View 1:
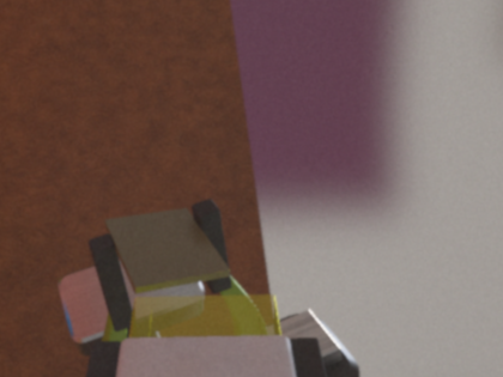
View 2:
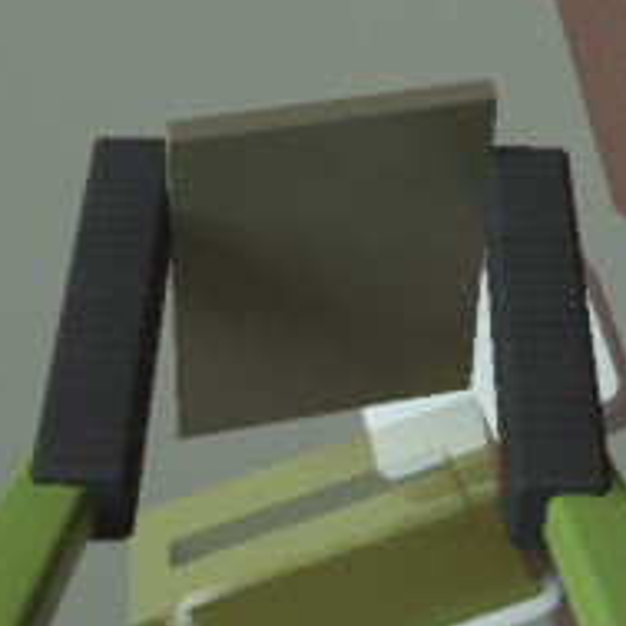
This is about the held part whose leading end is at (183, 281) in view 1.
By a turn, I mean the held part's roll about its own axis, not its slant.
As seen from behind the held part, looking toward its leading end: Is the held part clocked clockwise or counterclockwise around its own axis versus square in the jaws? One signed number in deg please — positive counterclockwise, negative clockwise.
12
